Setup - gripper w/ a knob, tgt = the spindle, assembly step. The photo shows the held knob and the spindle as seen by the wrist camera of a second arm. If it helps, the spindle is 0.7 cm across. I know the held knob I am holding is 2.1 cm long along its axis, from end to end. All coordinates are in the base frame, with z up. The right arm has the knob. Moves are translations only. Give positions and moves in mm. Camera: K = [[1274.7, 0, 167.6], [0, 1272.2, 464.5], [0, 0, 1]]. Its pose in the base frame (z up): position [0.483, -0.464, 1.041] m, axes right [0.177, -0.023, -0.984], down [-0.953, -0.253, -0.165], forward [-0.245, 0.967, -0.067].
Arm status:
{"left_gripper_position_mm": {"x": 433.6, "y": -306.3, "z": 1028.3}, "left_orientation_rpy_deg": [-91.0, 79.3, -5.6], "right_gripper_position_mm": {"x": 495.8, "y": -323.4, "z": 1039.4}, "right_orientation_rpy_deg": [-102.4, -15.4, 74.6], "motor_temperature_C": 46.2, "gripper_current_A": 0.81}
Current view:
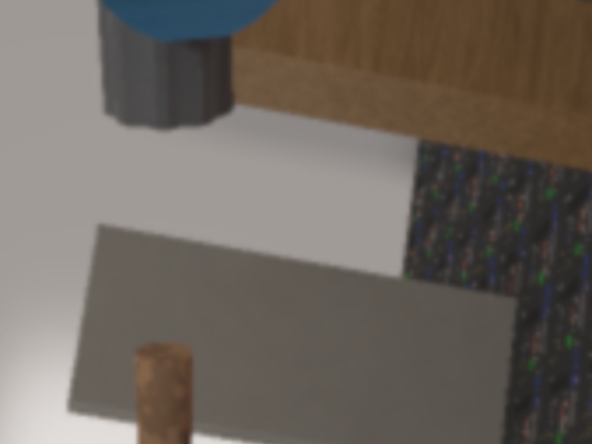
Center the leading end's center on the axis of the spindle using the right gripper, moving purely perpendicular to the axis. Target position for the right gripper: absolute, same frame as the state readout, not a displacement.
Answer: {"x": 496.3, "y": -319.8, "z": 1040.2}
